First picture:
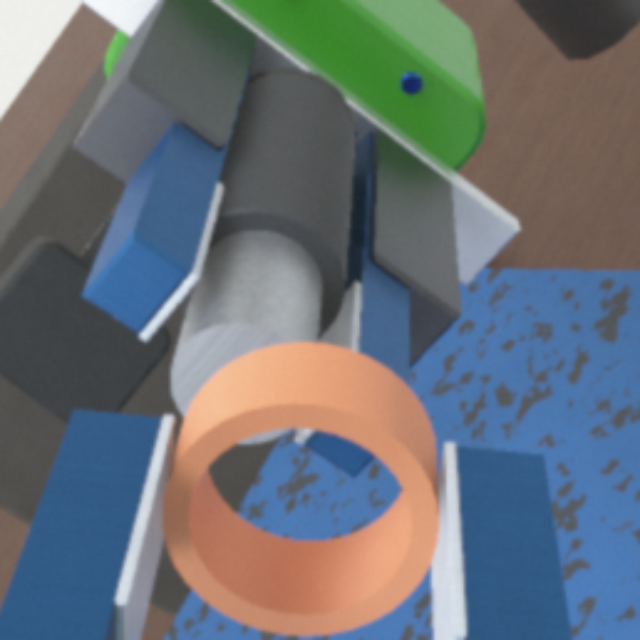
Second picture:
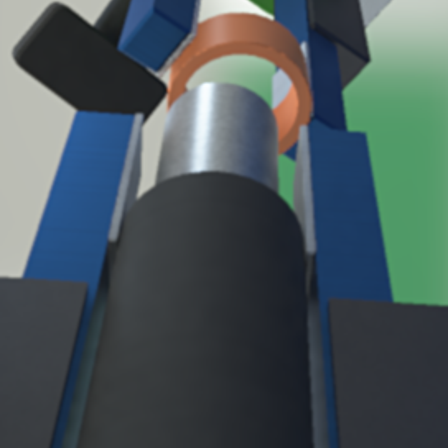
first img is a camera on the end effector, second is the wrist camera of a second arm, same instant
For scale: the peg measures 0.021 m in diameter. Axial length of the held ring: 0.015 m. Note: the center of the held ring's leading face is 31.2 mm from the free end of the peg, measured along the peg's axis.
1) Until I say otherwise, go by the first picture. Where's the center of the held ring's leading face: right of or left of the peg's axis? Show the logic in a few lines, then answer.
Leading end at (308, 455), peg at (241, 384)
Gap along the axis ≈ 31.2 mm
Pushed straight on, it lands at (320, 332)
Its miss has a component of 70.6 px right
Scale that way ≈ 6.86 px/mm
Offset = 70.6 / 6.86 = 10.3 mm
=> right

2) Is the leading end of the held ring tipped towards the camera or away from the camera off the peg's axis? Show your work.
If it were straight, the held ring would be seen about 35° from end-on
It's seen about 32° from end-on
Its tail end leans 35 - 32 = 3° towards the camera, so its leading end points away from the camera
=> away

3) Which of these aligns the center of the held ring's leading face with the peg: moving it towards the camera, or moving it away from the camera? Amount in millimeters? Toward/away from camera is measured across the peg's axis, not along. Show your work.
The first picture: leading end at (308, 455), peg at (241, 384)
The second picture: leading end at (239, 106), peg at (221, 130)
Let g be the gap along the axis, d the offset away from the first picture's camera, and s the offset to the right in the first picture
s ≈ 10.3 mm
In the first picture it looks 7.3 mm out along the axis: 0.53 g + 0.84 d - 0.04 s = 7.3
In the second picture it looks 3.6 mm across the axis (right is positive): 0.5 d + 0.87 s = 3.6
Solving: g = 31.5 mm, d = -10.7 mm
=> 10.7 mm away
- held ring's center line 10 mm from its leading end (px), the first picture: (303, 499)
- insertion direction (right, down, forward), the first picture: [0.03, -0.49, 0.87]
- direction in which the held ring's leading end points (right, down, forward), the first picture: [0.03, -0.44, 0.90]
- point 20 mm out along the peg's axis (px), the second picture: (225, 75)
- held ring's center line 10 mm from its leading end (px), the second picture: (239, 84)
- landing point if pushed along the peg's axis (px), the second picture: (235, 193)
